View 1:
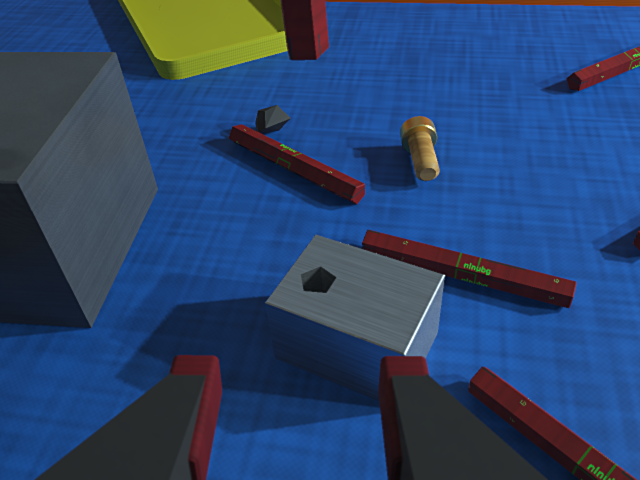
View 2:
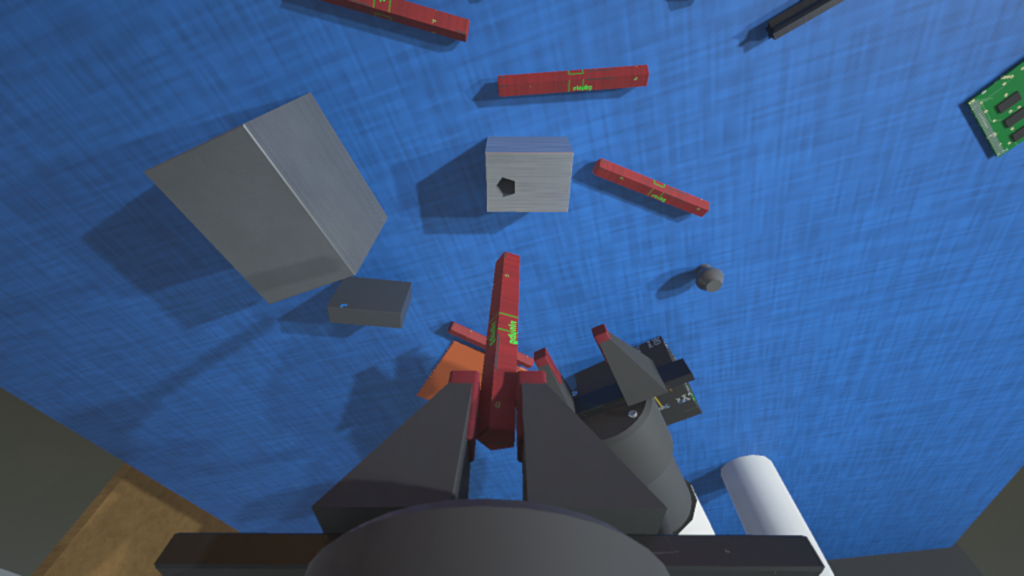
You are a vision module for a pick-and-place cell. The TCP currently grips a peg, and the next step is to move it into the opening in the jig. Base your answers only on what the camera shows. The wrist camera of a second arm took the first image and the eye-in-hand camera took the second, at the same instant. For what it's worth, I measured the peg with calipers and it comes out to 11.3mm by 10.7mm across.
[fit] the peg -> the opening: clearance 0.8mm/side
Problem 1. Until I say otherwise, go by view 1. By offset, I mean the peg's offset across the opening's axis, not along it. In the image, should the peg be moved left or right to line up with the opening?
Left

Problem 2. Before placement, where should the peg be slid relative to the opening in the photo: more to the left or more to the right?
It should be slid more to the left.

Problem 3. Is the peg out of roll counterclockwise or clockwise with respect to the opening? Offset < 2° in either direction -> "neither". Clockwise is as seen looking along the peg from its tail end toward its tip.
neither

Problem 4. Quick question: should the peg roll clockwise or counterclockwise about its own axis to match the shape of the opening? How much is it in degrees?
0°

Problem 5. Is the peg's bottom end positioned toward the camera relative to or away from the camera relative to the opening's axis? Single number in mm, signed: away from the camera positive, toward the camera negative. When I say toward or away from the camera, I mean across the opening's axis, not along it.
0
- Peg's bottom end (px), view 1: (306, 52)
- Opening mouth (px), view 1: (317, 280)
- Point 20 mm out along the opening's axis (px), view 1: (314, 240)
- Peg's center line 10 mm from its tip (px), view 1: (302, 14)
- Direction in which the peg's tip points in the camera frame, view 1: [0.09, 0.73, 0.68]
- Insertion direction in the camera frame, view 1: [0.06, 0.72, 0.69]
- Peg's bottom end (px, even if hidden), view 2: (509, 261)
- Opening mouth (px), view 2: (505, 187)
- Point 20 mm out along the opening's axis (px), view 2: (505, 200)
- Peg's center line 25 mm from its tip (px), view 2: (506, 296)
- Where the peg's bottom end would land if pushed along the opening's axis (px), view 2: (509, 186)
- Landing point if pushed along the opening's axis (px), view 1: (324, 280)

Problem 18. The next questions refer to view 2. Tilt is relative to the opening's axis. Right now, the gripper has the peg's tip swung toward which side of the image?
Right

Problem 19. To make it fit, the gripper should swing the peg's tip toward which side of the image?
Left
